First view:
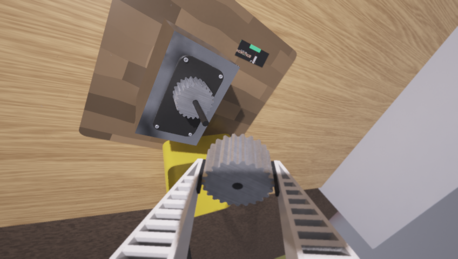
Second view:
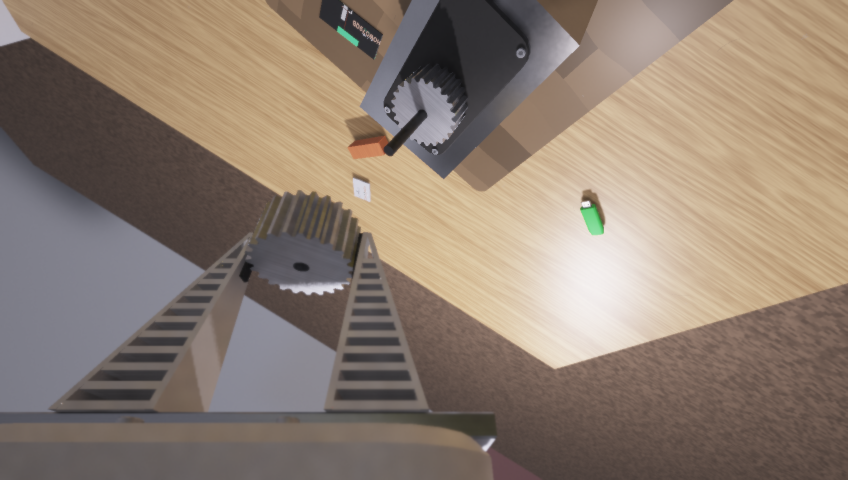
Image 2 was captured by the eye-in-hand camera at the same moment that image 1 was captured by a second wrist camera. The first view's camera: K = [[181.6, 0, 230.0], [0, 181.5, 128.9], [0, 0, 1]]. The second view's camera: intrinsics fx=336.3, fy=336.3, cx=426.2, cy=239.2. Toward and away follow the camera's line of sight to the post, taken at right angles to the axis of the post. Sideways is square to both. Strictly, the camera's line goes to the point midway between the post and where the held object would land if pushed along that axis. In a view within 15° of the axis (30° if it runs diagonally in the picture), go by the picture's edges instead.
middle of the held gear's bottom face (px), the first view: (238,157)
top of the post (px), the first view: (205,123)
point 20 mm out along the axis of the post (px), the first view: (212,137)
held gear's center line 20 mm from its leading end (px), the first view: (237,184)
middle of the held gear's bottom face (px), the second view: (313,226)
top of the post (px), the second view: (388,151)
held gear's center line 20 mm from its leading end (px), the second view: (301,265)
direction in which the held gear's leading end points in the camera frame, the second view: [0.00, -0.76, 0.65]
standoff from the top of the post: 52.3 mm
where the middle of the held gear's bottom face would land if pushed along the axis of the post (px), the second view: (376,158)
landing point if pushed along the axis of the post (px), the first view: (213,115)
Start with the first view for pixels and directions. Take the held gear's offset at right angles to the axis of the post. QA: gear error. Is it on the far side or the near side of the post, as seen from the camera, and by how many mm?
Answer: Near side, 3.7 mm
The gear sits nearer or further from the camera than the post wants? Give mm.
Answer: Nearer, 3.7 mm.
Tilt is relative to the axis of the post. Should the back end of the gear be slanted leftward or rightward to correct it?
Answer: It should be slanted rightward.
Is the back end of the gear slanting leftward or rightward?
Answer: It slants leftward.
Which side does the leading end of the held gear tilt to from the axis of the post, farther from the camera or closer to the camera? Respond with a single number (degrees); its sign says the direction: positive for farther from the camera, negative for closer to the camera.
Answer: 9
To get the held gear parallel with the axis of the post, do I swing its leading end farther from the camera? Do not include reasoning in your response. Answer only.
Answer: no
